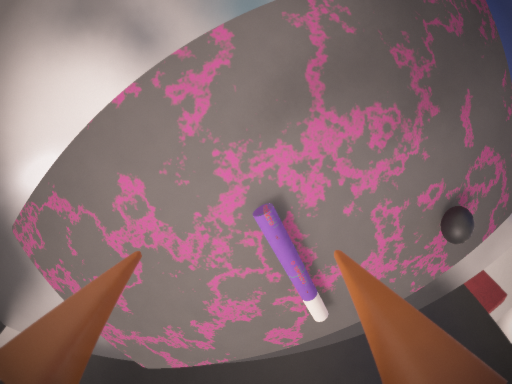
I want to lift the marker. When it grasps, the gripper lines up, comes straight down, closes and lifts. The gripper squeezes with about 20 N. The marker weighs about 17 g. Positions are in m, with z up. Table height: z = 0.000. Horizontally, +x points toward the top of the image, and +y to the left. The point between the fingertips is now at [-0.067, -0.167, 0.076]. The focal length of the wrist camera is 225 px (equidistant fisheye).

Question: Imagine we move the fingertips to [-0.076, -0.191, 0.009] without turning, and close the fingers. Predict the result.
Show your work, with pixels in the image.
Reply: Open fingertips: [214, 209] and [334, 206]
Their height above the table: 0.009 m
Way in: clear.
The fingers overlap it by 0.007 m from their tips.
They only catch its edge, so the first finger pushes it aside.
Answer: A finger catches its edge, and pushes it aside.
